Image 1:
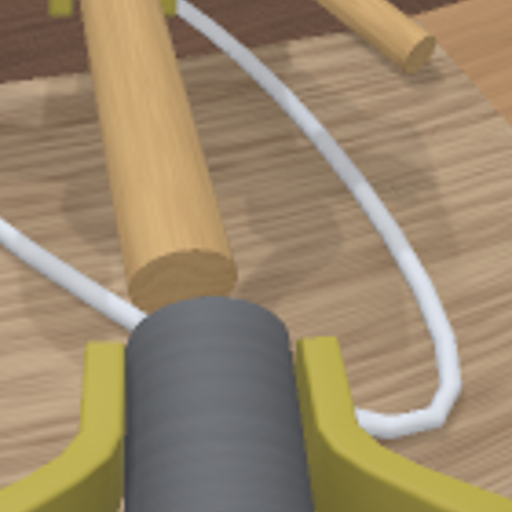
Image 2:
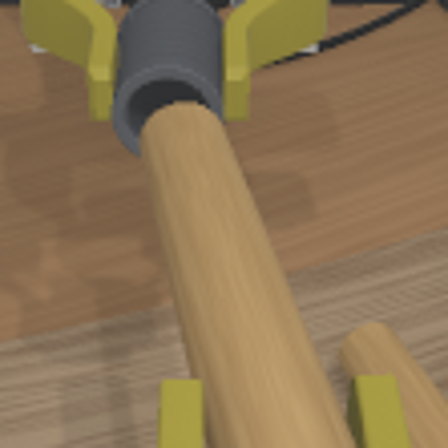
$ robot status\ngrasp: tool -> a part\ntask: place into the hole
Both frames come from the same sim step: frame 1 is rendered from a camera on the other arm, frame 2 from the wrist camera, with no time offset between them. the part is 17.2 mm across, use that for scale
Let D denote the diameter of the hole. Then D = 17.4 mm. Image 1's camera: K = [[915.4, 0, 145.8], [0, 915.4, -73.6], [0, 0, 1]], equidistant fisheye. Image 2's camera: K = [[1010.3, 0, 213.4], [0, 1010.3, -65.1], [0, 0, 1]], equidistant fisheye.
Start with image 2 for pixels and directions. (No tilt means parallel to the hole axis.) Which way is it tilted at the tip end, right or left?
left
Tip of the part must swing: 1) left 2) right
2
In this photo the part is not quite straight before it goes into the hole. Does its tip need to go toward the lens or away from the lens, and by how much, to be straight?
Toward the lens, 6°
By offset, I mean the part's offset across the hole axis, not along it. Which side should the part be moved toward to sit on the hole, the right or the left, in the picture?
left
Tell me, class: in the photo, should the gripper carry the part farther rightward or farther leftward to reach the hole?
It should carry it farther leftward.
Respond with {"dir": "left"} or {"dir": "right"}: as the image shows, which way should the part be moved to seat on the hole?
{"dir": "left"}
